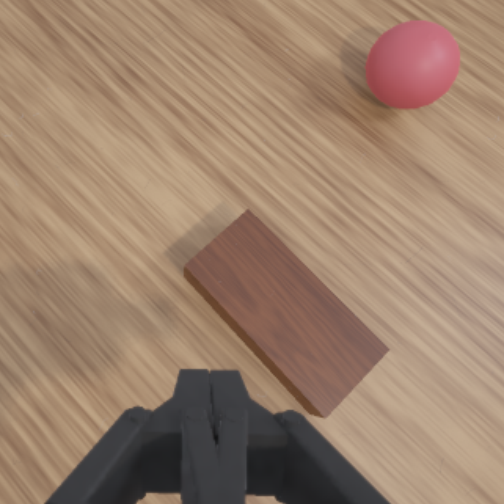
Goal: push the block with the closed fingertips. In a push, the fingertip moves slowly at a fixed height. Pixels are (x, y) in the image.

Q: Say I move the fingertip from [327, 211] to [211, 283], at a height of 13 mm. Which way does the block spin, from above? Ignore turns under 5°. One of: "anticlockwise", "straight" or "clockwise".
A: anticlockwise
